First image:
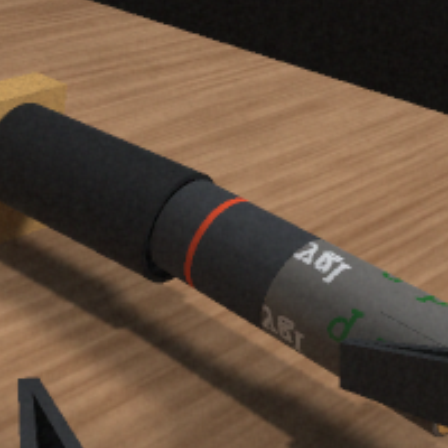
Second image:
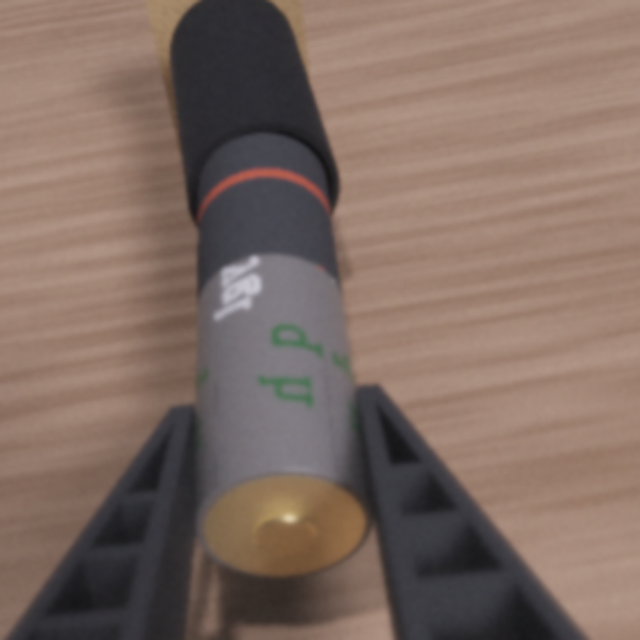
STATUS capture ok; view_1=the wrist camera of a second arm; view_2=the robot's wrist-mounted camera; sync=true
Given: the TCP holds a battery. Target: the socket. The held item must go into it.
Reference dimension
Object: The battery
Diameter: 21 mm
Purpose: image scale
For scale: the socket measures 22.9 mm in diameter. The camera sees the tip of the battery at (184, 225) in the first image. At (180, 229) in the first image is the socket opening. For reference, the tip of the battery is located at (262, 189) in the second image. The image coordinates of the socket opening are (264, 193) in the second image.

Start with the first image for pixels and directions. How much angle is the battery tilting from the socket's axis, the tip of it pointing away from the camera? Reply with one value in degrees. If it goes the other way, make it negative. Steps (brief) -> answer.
If it were straight, the battery would be seen about 59° from end-on
It's seen about 56° from end-on
Its rear end leans 59 - 56 = 3° nearer to the camera, so its tip points further from the camera
=> 3

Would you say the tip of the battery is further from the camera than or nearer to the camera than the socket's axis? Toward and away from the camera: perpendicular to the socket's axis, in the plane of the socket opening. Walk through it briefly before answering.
The first image: tip at (184, 225), socket at (180, 229)
The second image: tip at (262, 189), socket at (264, 193)
Let g be the gap along the axis, d the offset away from the first image's camera, and s the offset downward in the first image
s ≈ -1.2 mm
In the first image it looks 0.4 mm out along the axis: 0.86 g + 0.51 d = 0.4
In the second image it looks -0.1 mm across the axis (right is positive): 0.85 d - 0.53 s = -0.1
Solving: g = 1.0 mm, d = -0.9 mm
=> Nearer

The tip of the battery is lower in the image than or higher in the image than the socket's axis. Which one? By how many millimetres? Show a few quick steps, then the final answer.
Tip at (184, 225), socket at (180, 229)
Gap along the axis ≈ 1.0 mm
Pushed straight in, it lands at (180, 223)
Its miss has a component of 5.8 px toward the top of the picture
Scale that way ≈ 4.71 px/mm
Offset = 5.8 / 4.71 = 1.2 mm
=> 1.2 mm higher

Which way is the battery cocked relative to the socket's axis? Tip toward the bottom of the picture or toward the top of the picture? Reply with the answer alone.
Up
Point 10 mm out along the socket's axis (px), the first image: (216, 246)
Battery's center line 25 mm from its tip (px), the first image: (273, 275)
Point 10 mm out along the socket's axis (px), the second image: (271, 227)
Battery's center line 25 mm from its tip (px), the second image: (268, 286)
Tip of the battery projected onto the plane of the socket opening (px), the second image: (261, 186)
